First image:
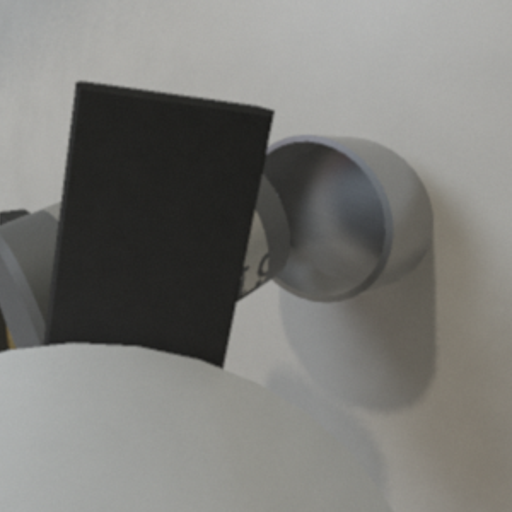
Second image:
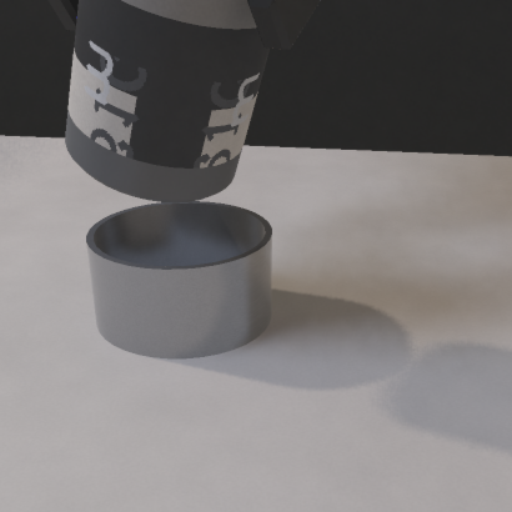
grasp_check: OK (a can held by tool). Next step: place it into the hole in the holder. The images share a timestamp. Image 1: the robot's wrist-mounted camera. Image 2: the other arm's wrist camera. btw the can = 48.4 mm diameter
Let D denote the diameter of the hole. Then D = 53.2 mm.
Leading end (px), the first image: (232, 210)
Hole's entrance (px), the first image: (303, 216)
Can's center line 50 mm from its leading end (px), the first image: (107, 275)
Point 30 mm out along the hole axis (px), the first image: (248, 224)
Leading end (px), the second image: (151, 158)
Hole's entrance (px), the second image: (179, 231)
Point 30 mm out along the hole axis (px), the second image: (174, 133)
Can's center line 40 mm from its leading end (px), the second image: (177, 14)
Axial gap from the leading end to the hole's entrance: 25 mm
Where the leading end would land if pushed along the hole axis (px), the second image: (156, 242)
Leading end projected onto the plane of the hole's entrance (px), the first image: (278, 205)
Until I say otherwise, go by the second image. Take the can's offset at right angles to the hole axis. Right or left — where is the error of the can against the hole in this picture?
Left
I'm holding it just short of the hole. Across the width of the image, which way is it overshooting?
To the left.
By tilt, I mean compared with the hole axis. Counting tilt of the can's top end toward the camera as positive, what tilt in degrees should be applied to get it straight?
-13°
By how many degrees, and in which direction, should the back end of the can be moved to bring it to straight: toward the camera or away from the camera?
13°, away from the camera
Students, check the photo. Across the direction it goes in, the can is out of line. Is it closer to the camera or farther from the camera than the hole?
Closer
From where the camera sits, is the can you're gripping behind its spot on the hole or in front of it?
In front
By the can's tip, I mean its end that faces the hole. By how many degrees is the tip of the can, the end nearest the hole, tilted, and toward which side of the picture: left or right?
14° to the left
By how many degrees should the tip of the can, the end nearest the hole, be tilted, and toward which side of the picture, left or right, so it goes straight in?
14° to the right
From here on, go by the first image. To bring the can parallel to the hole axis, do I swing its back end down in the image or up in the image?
Up
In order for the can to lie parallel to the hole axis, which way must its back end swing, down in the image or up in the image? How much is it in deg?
Up, 16°
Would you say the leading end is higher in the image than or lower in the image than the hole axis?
Higher
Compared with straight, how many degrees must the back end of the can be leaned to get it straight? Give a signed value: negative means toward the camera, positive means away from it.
-10°
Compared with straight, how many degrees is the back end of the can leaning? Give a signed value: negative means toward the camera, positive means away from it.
+10°
